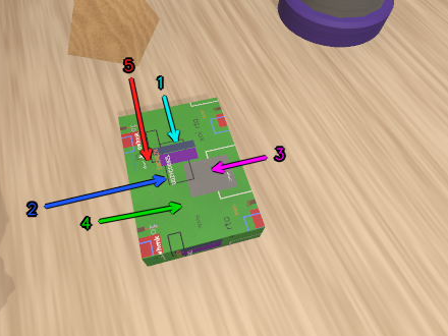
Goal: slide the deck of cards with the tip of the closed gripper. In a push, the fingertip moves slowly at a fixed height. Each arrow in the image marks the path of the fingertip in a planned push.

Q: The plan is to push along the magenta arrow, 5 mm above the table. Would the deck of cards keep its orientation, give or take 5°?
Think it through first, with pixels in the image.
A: The push goes from [265, 157] to [214, 169].
In the image, it goes mostly left.
The center of mass is at [185, 174].
The push's line passes through the center of mass.
Pushing left, through the center of mass, slides it with almost no turn.
Answer: Yes.
